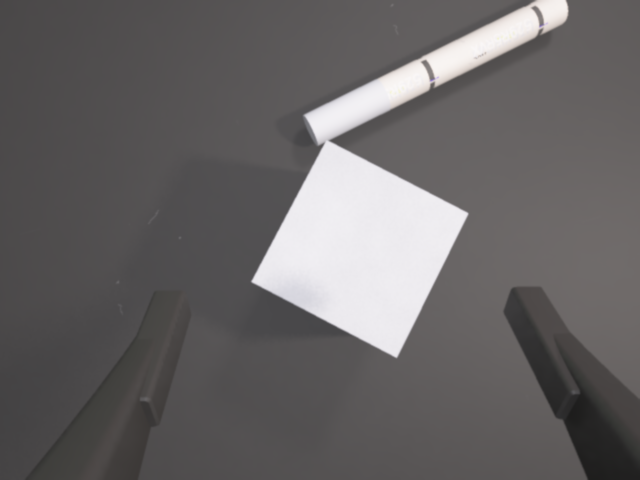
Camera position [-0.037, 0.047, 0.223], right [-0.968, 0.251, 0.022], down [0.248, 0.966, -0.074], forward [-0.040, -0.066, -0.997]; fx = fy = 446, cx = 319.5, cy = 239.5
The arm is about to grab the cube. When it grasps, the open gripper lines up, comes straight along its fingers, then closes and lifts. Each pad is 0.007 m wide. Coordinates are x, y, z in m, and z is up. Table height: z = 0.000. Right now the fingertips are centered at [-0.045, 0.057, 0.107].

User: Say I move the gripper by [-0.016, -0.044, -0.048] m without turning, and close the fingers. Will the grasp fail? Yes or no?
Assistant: Yes

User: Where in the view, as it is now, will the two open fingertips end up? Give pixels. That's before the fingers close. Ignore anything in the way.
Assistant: [238, 167] and [457, 166]

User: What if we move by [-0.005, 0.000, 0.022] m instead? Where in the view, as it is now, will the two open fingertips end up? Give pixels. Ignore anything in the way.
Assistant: [186, 303] and [575, 299]

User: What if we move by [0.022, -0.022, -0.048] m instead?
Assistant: [152, 252] and [376, 250]

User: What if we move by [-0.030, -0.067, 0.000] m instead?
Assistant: [241, 33] and [543, 33]

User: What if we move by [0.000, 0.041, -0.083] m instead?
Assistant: [262, 383] and [449, 380]

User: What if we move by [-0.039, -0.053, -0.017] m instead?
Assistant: [289, 97] and [554, 97]

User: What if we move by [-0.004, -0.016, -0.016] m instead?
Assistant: [205, 243] and [481, 241]

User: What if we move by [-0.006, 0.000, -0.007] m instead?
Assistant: [219, 295] and [516, 292]
